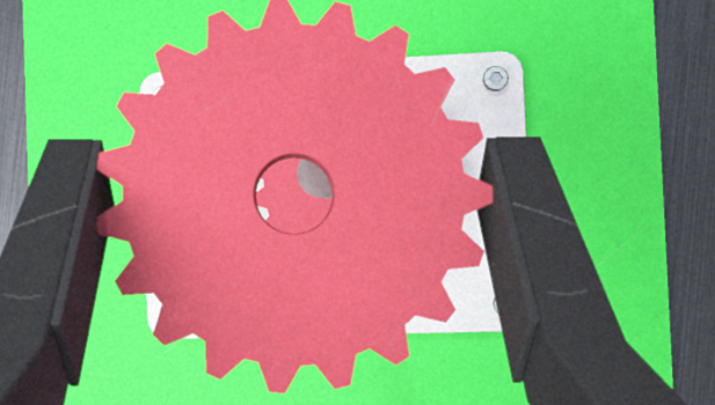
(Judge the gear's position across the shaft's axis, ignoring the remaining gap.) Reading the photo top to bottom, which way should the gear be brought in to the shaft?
Toward the top
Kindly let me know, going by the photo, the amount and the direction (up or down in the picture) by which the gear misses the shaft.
Down, 3.6 mm
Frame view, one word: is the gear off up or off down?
down
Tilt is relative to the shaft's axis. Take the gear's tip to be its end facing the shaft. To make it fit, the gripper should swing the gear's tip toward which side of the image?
Right
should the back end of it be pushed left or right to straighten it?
left
